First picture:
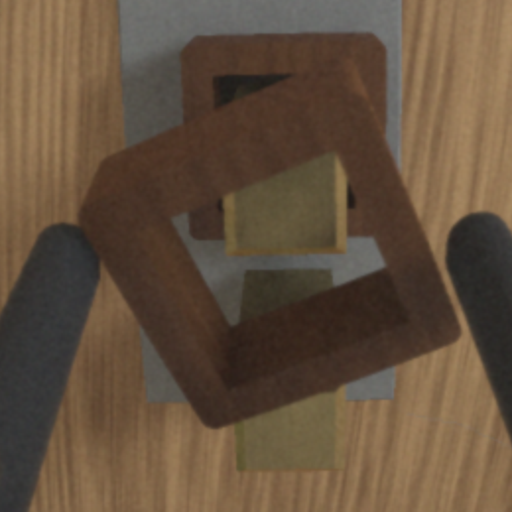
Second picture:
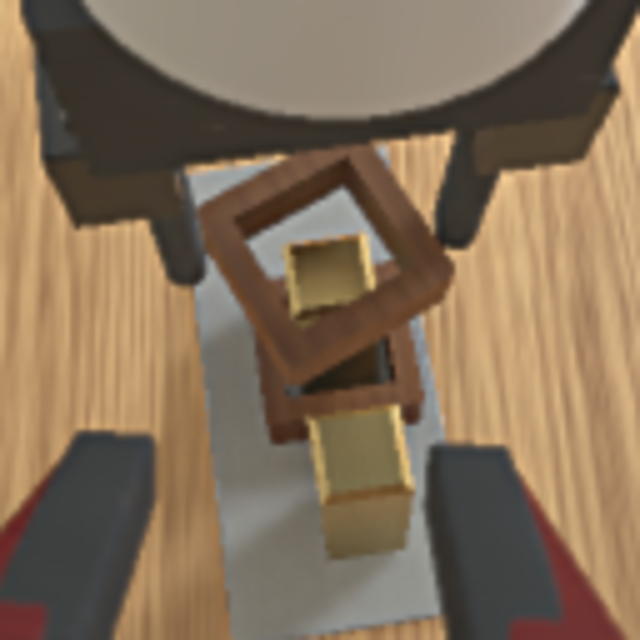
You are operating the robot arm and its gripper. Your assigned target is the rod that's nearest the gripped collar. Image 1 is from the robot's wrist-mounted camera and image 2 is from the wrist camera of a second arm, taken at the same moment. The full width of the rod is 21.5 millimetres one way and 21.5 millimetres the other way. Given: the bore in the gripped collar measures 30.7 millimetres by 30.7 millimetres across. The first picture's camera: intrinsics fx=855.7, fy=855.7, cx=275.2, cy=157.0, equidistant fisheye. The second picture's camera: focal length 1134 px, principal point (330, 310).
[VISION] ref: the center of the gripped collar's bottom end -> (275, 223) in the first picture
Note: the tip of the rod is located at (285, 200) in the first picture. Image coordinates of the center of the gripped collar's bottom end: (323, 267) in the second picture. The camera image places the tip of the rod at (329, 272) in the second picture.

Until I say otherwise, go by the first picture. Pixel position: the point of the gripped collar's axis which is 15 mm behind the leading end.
(276, 268)
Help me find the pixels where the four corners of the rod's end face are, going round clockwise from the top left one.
(232, 152), (336, 150), (336, 247), (236, 249)
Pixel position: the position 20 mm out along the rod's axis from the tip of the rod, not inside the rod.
(285, 240)
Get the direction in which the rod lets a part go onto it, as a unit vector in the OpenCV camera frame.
[0.01, -0.25, 0.97]
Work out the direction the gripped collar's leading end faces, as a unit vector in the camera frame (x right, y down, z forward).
[-0.02, -0.38, 0.92]
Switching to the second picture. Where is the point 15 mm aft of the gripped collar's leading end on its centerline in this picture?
(324, 245)
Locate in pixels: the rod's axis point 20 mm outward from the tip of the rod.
(327, 232)
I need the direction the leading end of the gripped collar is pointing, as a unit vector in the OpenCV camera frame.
[-0.02, 0.30, 0.95]
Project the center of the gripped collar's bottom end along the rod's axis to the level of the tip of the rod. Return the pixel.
(324, 280)
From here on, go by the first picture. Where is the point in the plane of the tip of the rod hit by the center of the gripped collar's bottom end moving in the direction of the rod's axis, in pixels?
(275, 211)
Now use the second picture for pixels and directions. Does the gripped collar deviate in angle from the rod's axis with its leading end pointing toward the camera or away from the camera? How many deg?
Away, 8°
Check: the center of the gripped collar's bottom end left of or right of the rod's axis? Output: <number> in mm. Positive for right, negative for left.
-1
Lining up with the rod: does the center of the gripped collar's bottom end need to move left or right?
Right
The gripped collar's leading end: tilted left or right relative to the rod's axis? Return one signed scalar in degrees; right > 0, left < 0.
-2
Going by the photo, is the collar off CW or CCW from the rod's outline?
It's off 23° CCW.
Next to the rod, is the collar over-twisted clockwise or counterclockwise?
counterclockwise
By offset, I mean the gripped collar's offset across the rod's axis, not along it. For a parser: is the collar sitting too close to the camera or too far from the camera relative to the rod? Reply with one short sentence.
It is too close to the camera.
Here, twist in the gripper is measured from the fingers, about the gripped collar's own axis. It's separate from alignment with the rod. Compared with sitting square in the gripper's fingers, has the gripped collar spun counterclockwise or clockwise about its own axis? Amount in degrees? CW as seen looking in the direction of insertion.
Counterclockwise, 23°
